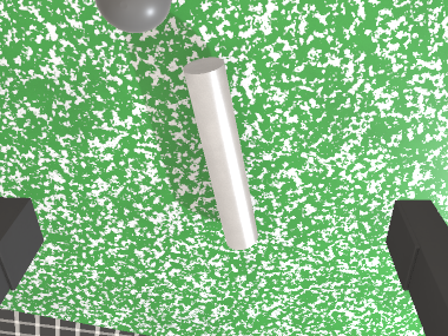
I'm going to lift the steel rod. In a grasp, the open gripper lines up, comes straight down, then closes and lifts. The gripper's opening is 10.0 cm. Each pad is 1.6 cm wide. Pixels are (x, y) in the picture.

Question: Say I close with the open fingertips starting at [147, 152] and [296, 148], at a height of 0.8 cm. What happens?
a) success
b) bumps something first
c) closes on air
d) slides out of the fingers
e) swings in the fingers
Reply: a
